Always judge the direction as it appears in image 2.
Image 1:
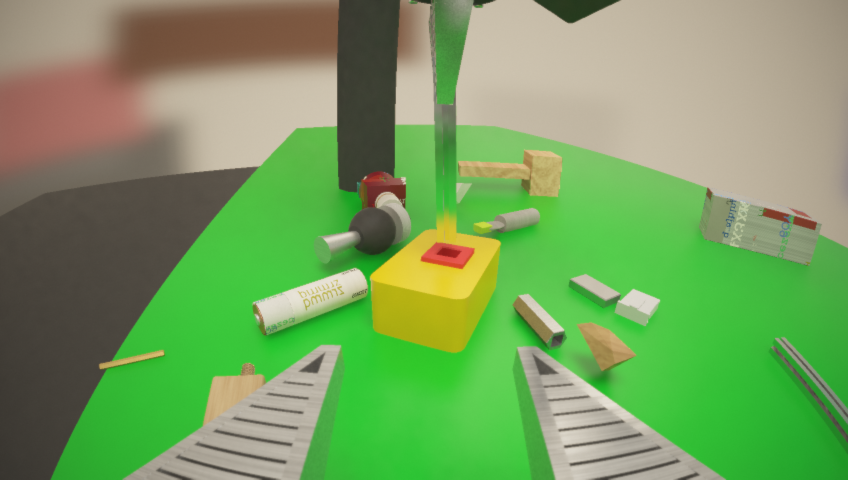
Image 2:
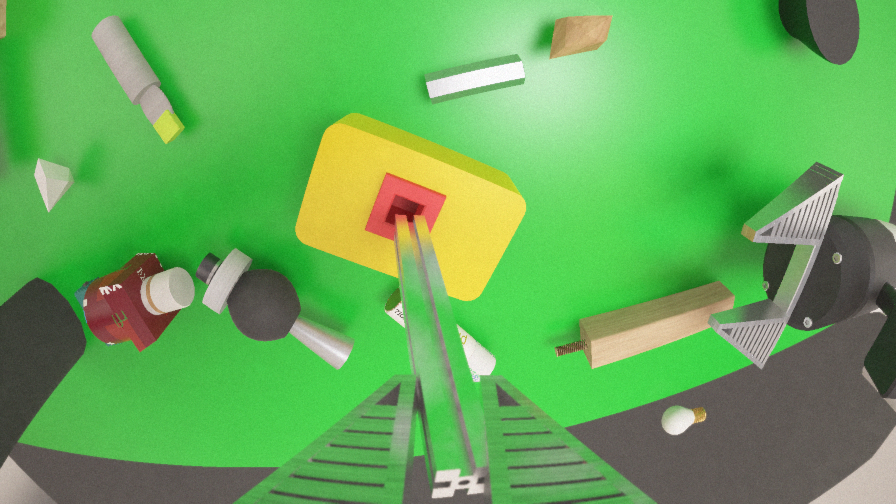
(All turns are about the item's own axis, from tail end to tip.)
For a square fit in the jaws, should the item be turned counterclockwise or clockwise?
counterclockwise

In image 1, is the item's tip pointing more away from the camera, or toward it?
away

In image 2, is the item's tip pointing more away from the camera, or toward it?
away
